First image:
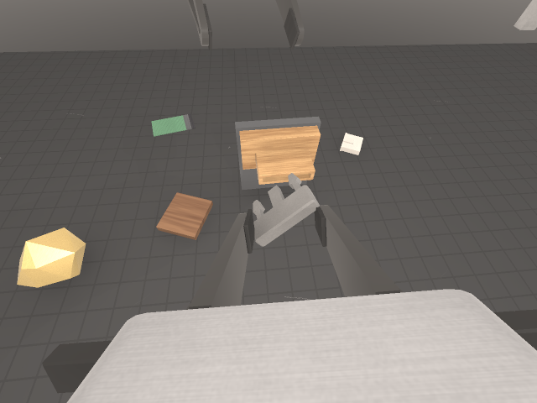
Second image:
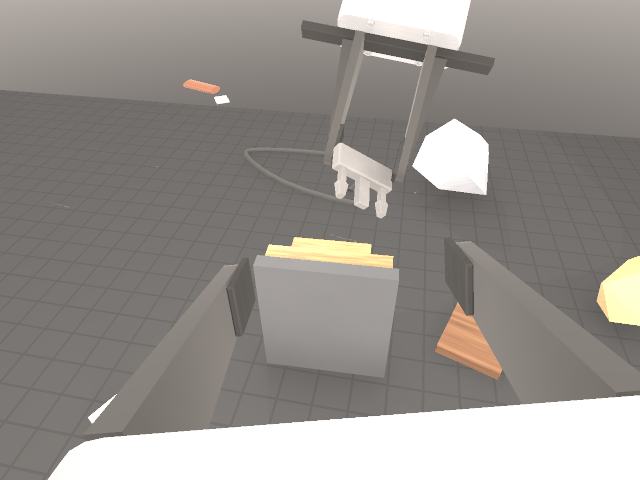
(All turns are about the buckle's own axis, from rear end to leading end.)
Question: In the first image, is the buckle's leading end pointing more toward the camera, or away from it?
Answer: Away
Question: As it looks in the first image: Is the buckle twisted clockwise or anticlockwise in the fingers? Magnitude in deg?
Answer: Anticlockwise, 31°
